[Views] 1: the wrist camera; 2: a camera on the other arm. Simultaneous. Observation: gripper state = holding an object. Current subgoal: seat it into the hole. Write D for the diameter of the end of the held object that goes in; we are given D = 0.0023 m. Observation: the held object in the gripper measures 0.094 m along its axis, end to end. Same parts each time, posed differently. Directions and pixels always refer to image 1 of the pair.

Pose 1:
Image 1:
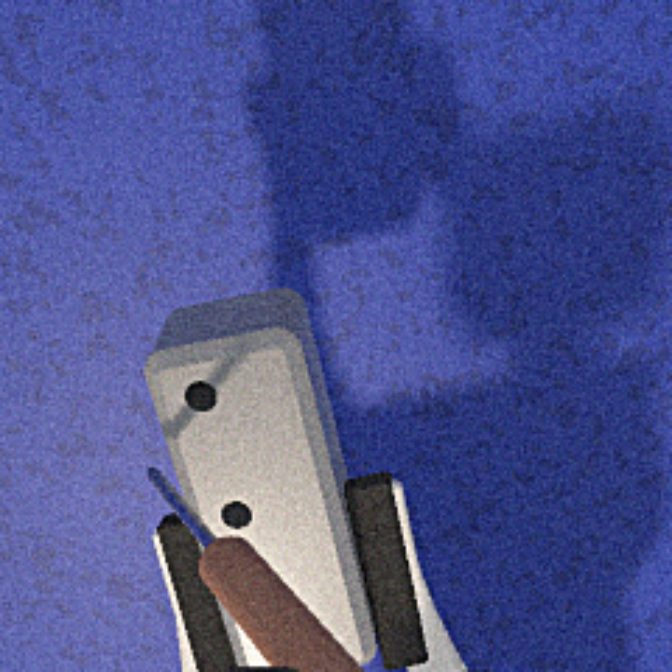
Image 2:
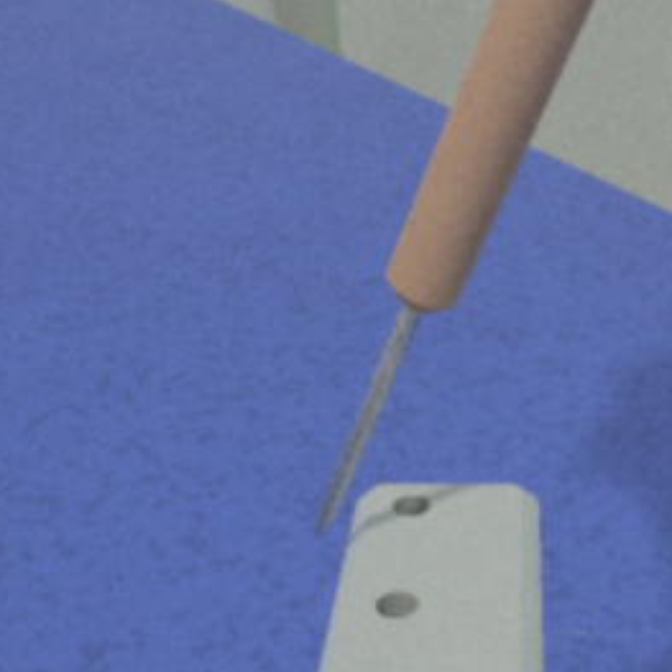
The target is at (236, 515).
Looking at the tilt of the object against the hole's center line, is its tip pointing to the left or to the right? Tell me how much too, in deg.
23° left
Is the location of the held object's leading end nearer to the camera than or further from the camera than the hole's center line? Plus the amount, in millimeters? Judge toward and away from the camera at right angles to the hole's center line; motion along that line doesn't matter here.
4.9 mm nearer
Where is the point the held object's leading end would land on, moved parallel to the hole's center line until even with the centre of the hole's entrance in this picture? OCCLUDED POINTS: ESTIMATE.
(149, 463)

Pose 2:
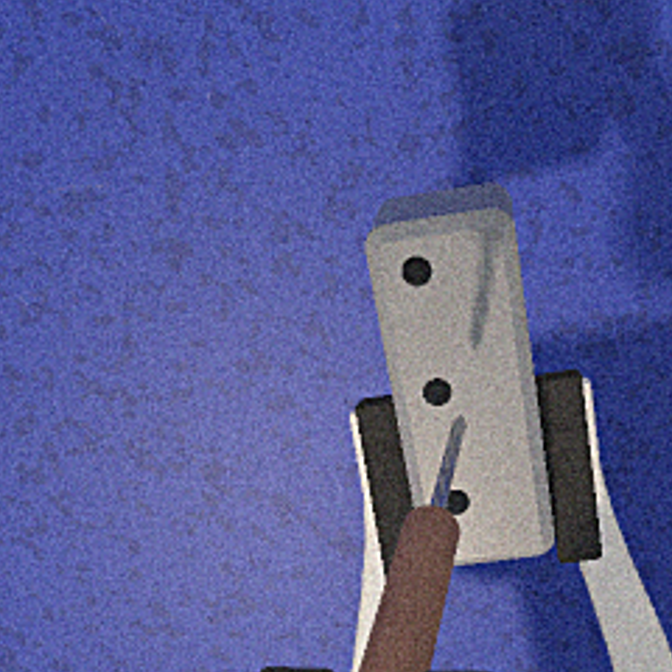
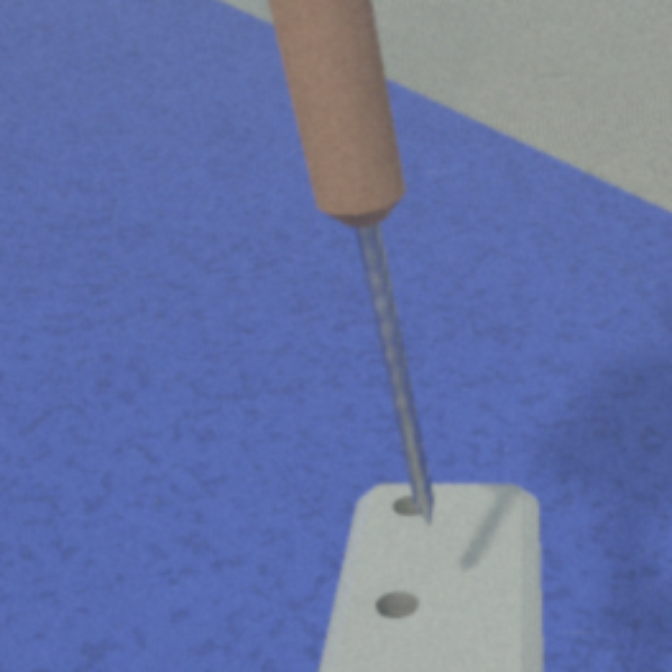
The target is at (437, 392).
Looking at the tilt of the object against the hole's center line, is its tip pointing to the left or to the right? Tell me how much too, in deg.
5° right
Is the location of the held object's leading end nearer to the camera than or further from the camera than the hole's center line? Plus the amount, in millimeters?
0.4 mm nearer
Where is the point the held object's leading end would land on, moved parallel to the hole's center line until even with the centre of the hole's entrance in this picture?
(462, 392)

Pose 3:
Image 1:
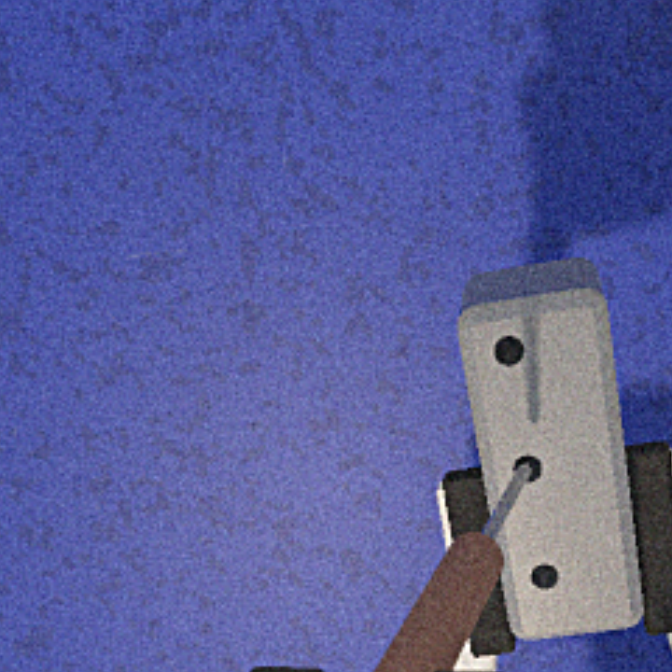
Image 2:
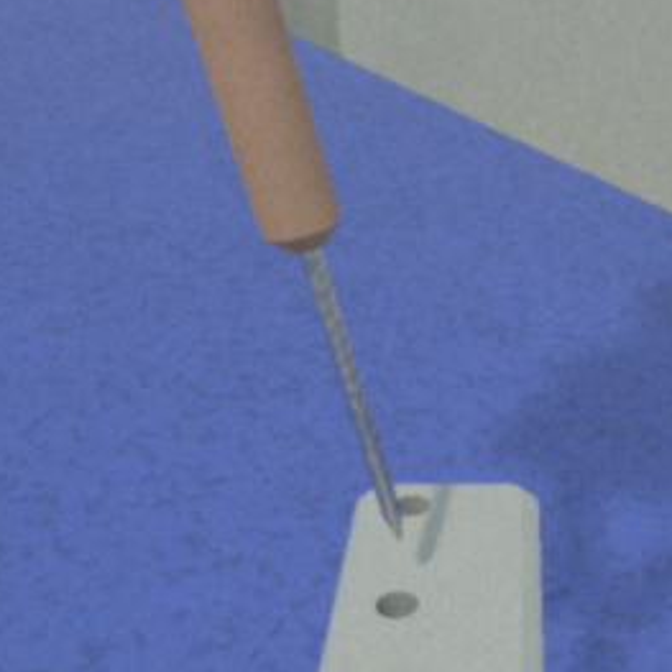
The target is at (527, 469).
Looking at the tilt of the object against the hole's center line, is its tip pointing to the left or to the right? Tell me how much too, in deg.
12° right
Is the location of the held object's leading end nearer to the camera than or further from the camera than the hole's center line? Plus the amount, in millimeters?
3.6 mm nearer
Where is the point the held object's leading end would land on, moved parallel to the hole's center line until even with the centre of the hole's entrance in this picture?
(527, 449)
